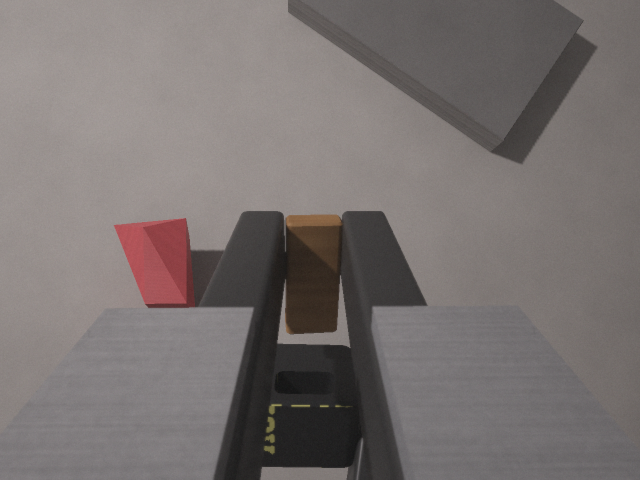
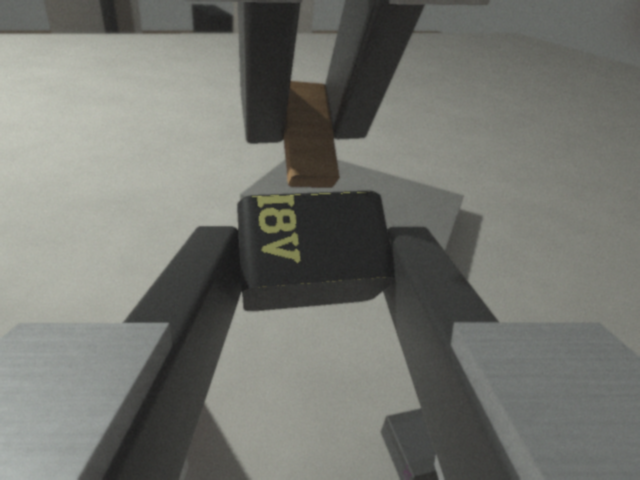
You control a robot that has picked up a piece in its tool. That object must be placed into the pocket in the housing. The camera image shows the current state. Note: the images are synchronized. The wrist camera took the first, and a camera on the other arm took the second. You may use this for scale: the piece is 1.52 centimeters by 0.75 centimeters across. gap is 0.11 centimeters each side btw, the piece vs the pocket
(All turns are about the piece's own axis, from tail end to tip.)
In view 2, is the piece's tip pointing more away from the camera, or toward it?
toward
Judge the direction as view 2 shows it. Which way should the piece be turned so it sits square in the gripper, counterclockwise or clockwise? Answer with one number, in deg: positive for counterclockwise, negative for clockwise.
7
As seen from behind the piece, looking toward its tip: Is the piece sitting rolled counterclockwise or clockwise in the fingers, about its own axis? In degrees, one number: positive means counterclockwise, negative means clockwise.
7
